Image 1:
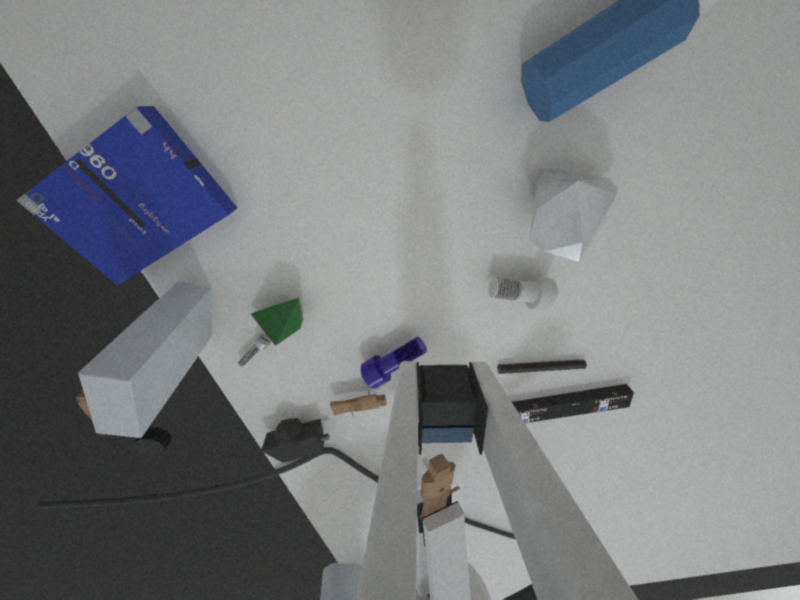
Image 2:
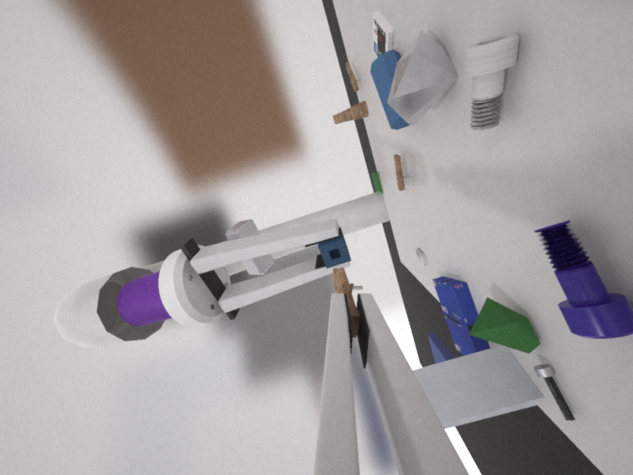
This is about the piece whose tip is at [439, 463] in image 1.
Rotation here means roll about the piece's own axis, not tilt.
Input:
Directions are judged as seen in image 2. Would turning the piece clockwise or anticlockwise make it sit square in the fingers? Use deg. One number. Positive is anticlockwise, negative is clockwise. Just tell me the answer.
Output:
5.7
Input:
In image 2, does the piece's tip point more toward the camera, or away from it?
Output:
Away
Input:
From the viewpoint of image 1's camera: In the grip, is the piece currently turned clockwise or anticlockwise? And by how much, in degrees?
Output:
5.7 deg anticlockwise
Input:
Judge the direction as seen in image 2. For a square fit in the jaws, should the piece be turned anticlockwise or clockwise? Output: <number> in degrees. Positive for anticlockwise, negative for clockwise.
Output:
5.7
